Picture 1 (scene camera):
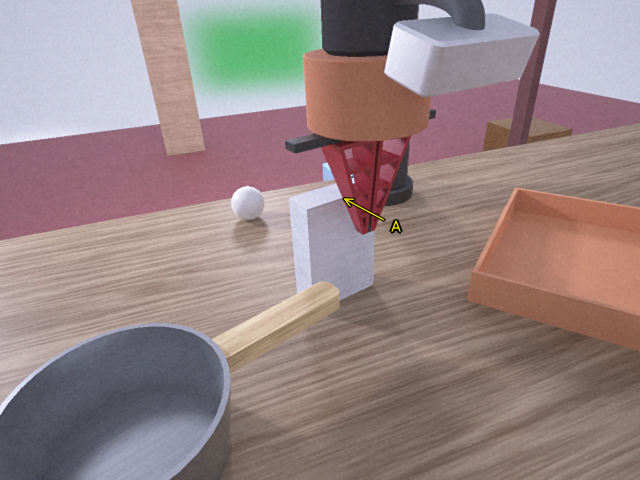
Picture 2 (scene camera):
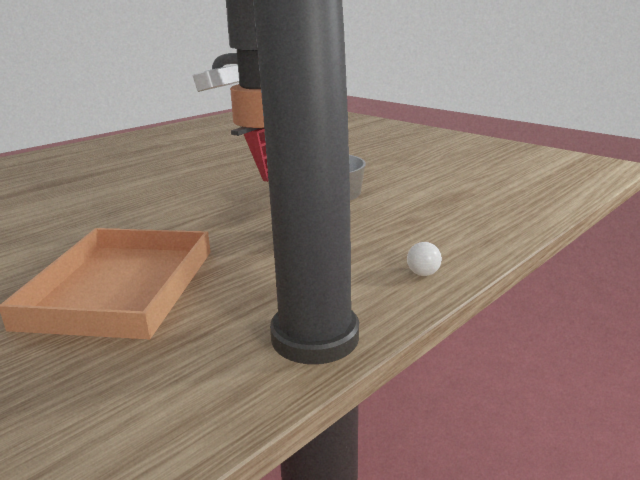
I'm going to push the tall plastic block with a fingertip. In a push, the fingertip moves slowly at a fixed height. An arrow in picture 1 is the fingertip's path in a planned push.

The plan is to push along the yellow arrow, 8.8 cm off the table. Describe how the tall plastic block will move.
It starts to tip over.
